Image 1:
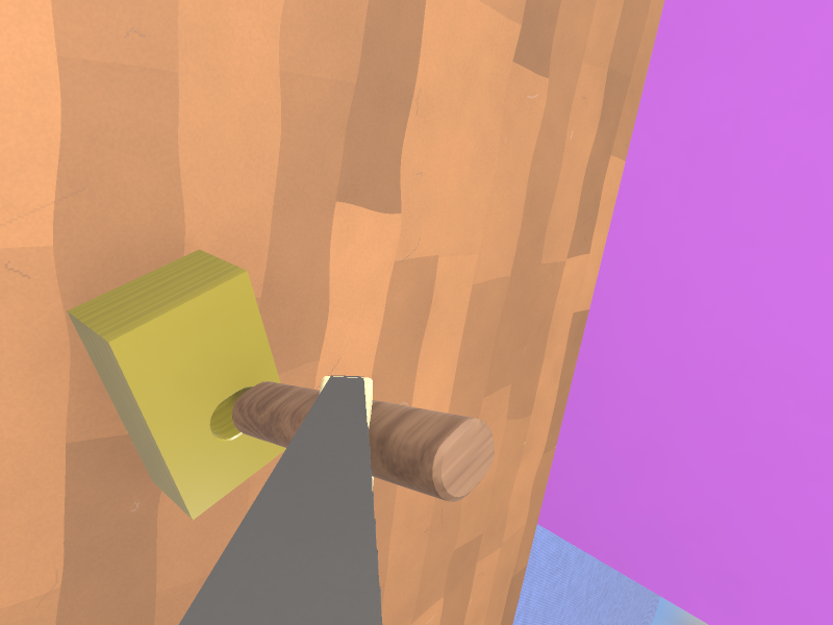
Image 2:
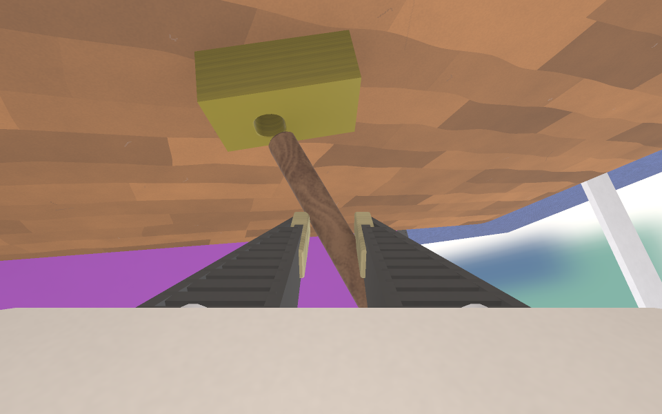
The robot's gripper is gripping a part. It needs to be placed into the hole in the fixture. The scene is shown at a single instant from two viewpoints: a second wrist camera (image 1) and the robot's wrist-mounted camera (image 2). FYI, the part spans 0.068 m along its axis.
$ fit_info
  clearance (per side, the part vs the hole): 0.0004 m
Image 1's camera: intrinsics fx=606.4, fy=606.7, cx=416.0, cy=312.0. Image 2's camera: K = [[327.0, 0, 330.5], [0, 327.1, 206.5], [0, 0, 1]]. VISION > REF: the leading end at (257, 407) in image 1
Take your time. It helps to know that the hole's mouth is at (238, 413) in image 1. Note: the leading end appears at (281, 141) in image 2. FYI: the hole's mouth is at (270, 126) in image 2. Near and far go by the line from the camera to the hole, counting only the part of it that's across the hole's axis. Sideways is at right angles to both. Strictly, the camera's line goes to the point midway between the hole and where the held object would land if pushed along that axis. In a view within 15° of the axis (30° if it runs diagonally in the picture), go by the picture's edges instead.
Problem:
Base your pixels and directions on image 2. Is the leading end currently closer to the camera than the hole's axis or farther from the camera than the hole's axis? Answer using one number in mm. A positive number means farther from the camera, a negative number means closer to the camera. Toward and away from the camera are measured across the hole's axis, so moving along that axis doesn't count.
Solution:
2.3
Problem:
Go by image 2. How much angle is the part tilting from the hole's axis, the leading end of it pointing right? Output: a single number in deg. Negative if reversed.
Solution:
-19.1
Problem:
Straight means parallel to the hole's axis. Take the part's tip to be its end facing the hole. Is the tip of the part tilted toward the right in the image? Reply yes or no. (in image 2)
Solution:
no
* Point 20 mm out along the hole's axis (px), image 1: (289, 449)
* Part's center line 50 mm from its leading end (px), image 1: (394, 441)
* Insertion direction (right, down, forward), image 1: [-0.74, -0.30, 0.60]
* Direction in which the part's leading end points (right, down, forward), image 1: [-0.67, 0.00, 0.74]
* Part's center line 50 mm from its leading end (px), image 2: (348, 257)
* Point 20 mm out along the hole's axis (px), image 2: (276, 174)
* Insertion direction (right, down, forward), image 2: [-0.18, -0.93, 0.32]
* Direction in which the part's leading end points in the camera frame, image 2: [-0.49, -0.83, 0.28]
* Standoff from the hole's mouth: 5.6 mm
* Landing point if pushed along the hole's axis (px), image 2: (279, 129)
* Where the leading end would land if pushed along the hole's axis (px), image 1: (244, 398)
